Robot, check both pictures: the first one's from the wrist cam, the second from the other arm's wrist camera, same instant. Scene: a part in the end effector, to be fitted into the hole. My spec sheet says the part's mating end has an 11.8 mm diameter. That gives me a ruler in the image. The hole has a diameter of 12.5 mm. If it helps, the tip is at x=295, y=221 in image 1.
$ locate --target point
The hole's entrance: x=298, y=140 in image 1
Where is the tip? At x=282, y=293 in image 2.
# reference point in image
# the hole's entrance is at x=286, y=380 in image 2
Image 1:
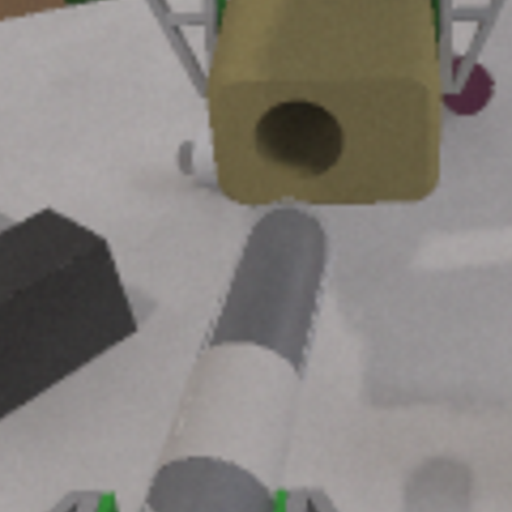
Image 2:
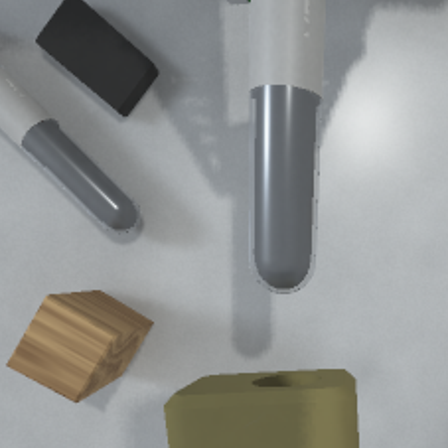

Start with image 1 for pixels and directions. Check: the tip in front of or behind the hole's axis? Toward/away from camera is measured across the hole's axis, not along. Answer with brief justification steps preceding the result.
Image 1: tip at x=295, y=221, hole at x=298, y=140
Image 2: tip at x=282, y=293, hole at x=286, y=380
Let g be the gap along the axis, d the offset away from image 1's camera, and s the offset to the right in image 1
s ≈ 0.5 mm
In image 1 it looks 10.3 mm out along the axis: 0.51 g + 0.86 d = 10.3
In image 2 it looks 15.6 mm out along the axis: 0.98 g + 0.17 d + 0.05 s = 15.6
Solving: g = 15.4 mm, d = 2.8 mm
So: behind

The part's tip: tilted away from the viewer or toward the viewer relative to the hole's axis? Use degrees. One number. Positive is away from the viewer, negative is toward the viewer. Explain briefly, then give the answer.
If it were straight, the part would be seen about 35° from end-on
It's seen about 34° from end-on
Its tail end leans 35 - 34 = 1° toward the viewer, so its tip points away from the viewer
So: +1

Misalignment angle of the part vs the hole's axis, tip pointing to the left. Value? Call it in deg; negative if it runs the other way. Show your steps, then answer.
Tip at x=295, y=221
30 mm back along its center line: x=249, y=374
If it were straight, that would be at x=281, y=384
The difference has a component of 32.1 px to the left
At about 9.51 px/mm, that's 32.1 / 9.51 = 3.4 mm
Its tail end leans asin(3.4 / 30) = 7° that way, so its tip points to the right
So: -7
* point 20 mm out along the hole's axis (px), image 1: x=291, y=224
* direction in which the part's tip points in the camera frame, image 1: [0.10, -0.58, 0.81]
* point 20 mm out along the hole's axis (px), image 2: x=278, y=266
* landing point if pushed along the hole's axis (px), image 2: x=288, y=377
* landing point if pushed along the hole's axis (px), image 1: x=300, y=158
